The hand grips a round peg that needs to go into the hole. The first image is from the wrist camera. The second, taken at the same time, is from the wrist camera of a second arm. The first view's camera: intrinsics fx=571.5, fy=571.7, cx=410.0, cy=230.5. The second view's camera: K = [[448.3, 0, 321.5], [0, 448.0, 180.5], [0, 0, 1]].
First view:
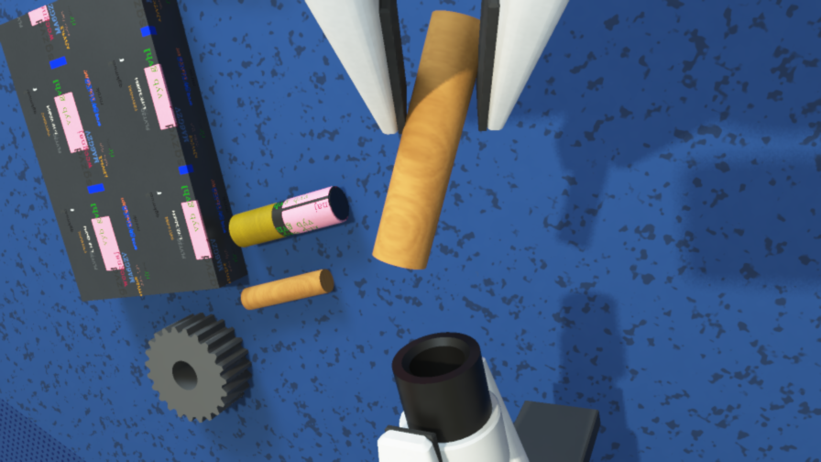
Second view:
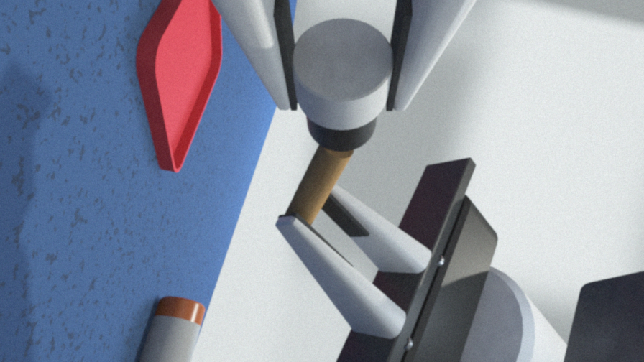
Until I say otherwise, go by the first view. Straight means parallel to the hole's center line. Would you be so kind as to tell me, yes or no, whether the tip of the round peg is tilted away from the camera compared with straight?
No
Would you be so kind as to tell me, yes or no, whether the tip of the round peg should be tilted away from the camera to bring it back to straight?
Yes
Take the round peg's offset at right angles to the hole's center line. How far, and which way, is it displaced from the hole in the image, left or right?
2 mm left
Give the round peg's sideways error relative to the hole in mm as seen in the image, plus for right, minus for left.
-2 mm
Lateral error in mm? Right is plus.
-2 mm
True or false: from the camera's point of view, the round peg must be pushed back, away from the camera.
False
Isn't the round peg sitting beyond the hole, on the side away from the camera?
Yes
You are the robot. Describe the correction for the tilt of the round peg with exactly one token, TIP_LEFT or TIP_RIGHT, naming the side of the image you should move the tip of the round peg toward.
TIP_RIGHT
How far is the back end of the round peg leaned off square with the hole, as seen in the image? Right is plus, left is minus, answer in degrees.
28°
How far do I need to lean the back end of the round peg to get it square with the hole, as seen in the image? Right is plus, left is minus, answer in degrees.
-28°
